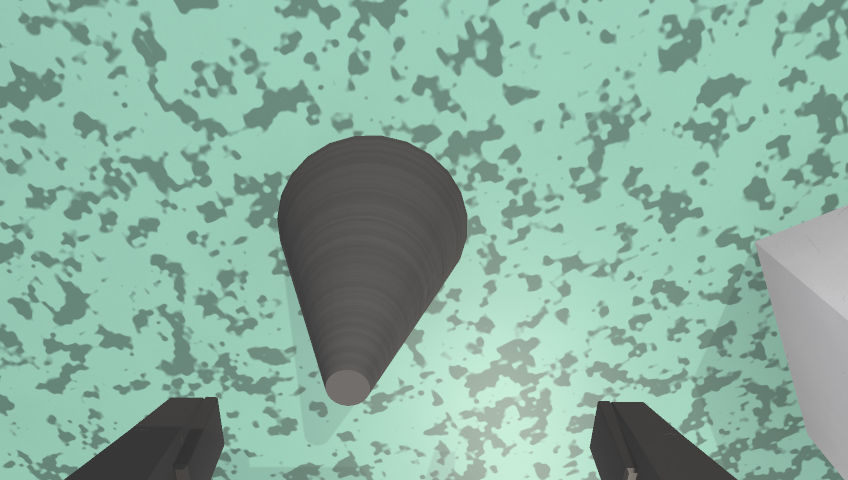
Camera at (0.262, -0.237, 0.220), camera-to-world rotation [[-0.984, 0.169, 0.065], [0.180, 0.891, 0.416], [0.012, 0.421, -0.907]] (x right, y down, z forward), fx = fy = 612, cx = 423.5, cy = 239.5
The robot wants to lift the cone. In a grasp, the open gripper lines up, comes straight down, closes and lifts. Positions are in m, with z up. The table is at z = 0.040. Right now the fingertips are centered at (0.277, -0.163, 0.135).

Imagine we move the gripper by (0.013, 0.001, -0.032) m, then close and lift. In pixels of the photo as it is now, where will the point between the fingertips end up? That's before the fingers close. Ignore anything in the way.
(355, 337)

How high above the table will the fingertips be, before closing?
0.062 m

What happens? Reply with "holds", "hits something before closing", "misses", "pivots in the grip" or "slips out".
holds
